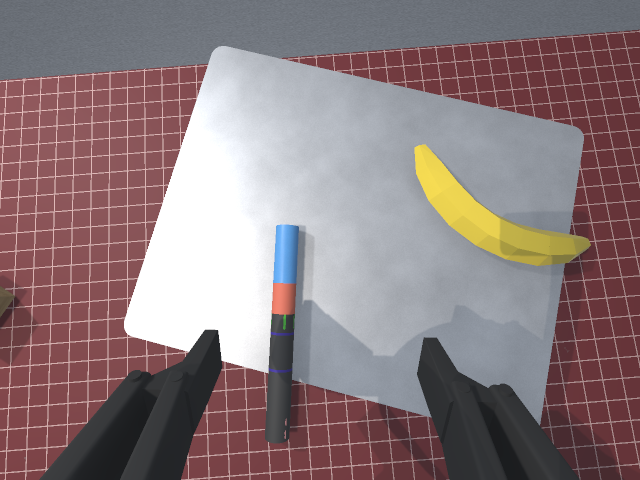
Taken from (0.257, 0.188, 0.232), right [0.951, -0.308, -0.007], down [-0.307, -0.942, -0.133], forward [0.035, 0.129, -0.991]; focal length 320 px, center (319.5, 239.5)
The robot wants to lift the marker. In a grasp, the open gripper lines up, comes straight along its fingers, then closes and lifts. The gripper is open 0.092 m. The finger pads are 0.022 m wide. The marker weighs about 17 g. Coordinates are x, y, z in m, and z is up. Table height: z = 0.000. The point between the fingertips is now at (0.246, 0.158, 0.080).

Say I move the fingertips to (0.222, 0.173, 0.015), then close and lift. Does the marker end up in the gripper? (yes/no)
yes

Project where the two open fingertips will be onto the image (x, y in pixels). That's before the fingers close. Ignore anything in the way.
(211, 317) and (349, 322)

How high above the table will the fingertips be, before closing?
0.015 m
